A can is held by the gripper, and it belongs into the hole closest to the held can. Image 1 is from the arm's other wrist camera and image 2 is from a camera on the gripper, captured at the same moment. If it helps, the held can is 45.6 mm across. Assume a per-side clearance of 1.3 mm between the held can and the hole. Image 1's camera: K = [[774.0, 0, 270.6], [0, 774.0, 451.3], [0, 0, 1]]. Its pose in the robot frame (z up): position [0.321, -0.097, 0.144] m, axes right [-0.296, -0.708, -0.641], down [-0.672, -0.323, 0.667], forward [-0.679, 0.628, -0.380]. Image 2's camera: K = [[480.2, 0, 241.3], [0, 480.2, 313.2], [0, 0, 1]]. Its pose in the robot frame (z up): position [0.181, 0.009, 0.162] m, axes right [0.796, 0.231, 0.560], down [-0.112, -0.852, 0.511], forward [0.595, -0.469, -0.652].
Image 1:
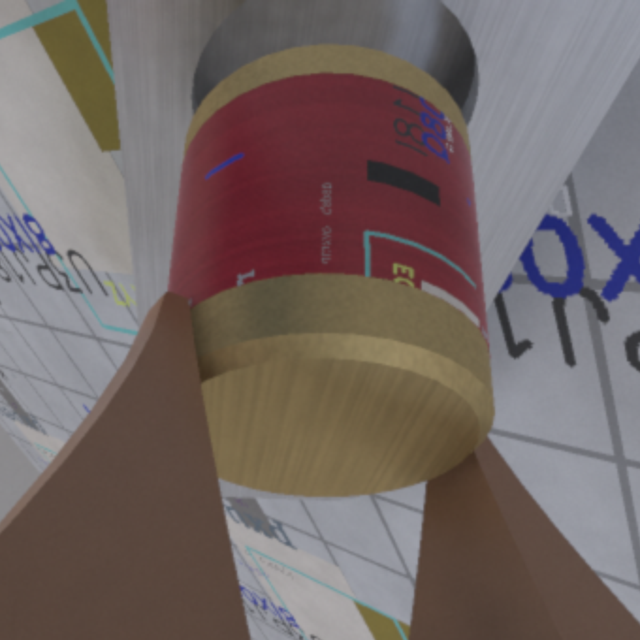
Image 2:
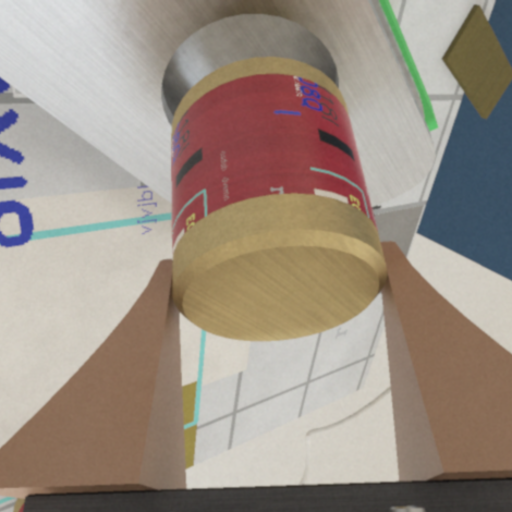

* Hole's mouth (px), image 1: (333, 108)
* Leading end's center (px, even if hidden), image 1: (325, 161)
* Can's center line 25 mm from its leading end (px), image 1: (323, 287)
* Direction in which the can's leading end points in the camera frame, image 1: [0.04, -0.91, 0.42]
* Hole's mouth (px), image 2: (250, 101)
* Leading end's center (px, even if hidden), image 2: (259, 132)
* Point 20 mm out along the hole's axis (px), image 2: (253, 156)
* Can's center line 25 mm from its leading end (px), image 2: (268, 208)
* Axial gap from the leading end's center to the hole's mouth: 12.6 mm
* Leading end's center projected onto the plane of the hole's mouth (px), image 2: (256, 98)
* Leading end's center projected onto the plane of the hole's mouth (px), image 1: (322, 105)
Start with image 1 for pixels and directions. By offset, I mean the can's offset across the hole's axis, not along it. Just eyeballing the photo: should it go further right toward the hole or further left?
It should go further right.
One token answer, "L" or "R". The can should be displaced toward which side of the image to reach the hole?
R
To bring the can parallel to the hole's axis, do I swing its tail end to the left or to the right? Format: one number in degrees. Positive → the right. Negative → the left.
2
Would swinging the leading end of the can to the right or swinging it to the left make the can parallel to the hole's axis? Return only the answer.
Left
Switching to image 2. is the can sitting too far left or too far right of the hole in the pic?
too far right
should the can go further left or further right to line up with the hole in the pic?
further left
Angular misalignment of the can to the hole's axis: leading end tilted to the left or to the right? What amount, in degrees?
Left, 2 degrees
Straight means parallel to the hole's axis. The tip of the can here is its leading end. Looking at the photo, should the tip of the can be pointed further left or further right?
It should be pointed further right.
